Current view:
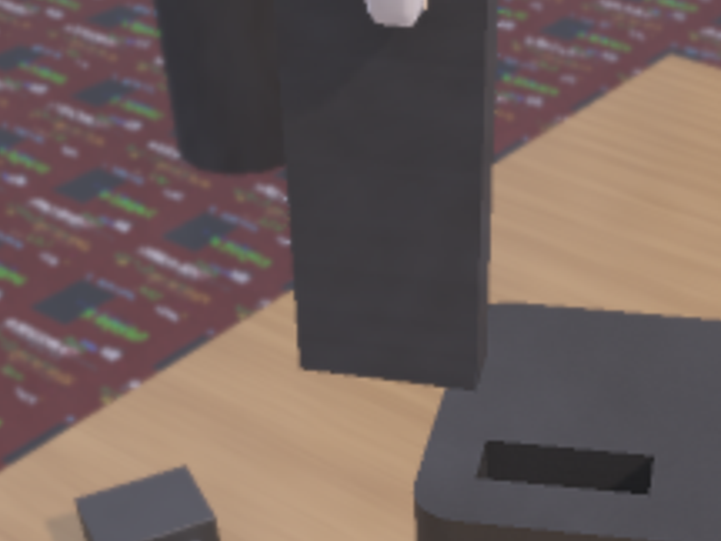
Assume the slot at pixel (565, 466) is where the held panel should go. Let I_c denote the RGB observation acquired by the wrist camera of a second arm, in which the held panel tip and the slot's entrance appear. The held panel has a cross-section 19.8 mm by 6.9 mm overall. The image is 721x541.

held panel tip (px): (394, 364)
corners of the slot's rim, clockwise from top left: (486, 439), (654, 455), (649, 495), (475, 478)
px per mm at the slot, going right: 8.5
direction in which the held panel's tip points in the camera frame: [-0.06, 0.76, 0.65]
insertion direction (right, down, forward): [-0.02, 0.75, 0.66]
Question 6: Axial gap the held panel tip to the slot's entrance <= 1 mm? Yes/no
no
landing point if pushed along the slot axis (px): (400, 454)
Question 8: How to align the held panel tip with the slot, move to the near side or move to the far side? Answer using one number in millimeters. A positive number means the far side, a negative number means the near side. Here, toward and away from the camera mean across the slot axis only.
-3.0
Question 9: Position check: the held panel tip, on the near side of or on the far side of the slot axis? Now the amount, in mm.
far side, 3.0 mm
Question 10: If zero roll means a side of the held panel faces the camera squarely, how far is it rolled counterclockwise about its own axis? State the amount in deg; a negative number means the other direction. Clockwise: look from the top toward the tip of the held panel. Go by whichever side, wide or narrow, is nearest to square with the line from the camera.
-13
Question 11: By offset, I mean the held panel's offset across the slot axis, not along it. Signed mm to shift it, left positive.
-19.4 mm
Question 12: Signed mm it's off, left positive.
19.4 mm
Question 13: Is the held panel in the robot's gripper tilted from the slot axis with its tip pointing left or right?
left
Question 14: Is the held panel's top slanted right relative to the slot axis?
yes
